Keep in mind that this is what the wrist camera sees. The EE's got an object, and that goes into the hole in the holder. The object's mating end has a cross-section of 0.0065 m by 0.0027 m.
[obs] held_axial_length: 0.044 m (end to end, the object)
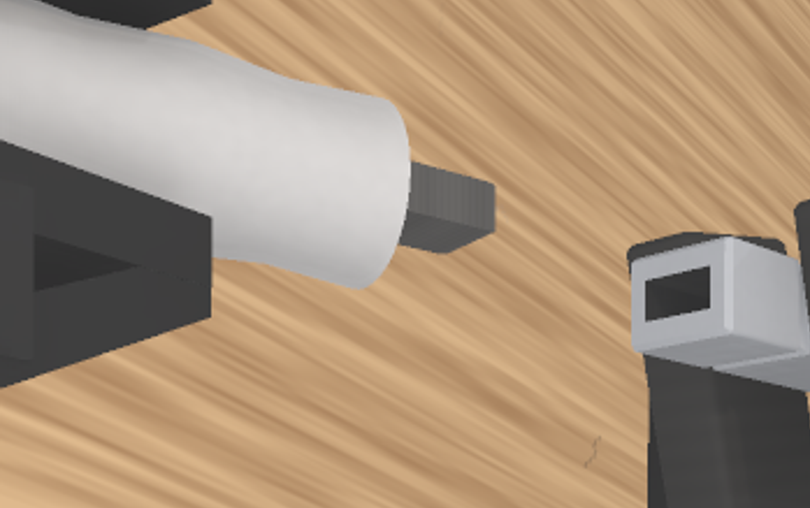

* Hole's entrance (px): (676, 294)
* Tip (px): (470, 220)
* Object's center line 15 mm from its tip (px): (157, 143)
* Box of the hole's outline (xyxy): [644, 265, 709, 322]
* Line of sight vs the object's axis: 67 degrees
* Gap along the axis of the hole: 17.1 mm
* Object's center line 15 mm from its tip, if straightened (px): (173, 133)
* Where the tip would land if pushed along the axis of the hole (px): (707, 290)
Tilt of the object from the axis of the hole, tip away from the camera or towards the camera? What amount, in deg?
8 degrees towards
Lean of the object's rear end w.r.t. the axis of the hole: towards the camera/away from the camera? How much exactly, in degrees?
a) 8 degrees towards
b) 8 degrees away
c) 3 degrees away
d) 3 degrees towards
b
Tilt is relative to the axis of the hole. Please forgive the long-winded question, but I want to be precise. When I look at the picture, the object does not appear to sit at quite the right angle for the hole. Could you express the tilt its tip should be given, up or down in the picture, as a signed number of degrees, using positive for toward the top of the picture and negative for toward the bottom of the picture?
-2°
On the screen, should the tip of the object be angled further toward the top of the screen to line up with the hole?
No
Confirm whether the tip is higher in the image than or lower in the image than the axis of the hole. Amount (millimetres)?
0.8 mm higher
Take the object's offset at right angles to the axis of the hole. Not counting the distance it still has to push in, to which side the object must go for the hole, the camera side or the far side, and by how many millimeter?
To the far side, 3.1 mm.
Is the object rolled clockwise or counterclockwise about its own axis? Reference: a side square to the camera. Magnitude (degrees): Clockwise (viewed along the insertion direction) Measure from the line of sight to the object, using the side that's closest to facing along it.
18 degrees counterclockwise
